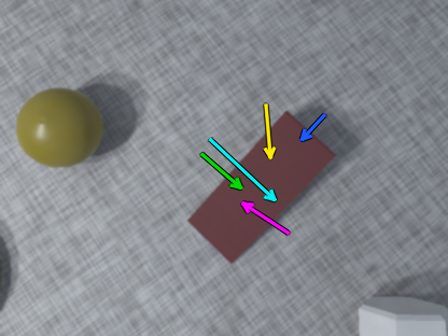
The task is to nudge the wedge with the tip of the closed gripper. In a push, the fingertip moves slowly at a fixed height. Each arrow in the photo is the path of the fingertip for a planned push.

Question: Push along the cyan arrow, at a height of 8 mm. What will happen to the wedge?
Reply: It slides, and turns counterclockwise by about 45° (seen from above).
